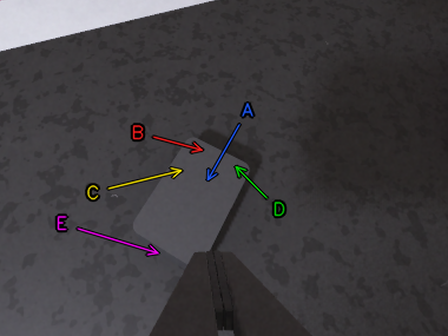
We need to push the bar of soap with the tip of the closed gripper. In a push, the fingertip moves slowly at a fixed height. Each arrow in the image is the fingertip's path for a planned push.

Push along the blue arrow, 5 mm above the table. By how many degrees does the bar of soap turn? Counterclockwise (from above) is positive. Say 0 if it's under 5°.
0
